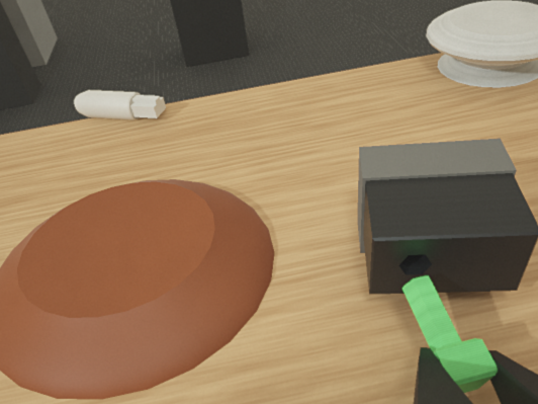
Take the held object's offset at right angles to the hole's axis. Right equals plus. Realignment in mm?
0.8 mm
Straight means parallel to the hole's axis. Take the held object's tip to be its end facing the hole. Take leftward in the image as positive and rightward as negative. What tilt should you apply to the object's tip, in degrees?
-13°
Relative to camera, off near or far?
Far
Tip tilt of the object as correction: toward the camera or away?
As correction, the tip should be tilted 17° away from the camera.
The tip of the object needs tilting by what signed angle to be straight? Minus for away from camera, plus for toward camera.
-17°
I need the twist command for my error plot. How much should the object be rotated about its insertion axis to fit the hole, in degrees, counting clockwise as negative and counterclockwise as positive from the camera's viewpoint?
5°
